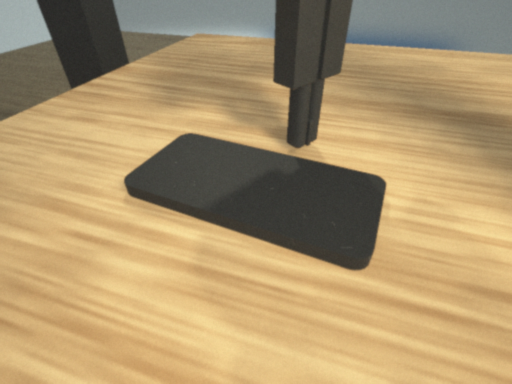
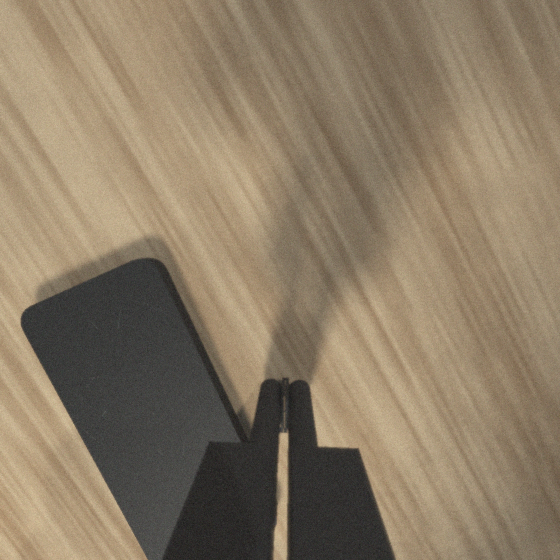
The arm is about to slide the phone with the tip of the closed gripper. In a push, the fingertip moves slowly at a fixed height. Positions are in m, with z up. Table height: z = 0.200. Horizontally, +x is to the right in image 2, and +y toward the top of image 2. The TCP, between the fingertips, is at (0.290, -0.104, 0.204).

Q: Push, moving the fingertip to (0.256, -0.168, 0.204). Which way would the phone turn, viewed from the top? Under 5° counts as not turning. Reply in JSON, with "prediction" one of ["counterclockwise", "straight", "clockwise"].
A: {"prediction": "clockwise"}

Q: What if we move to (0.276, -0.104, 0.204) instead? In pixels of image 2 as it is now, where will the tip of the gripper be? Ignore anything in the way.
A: (254, 391)
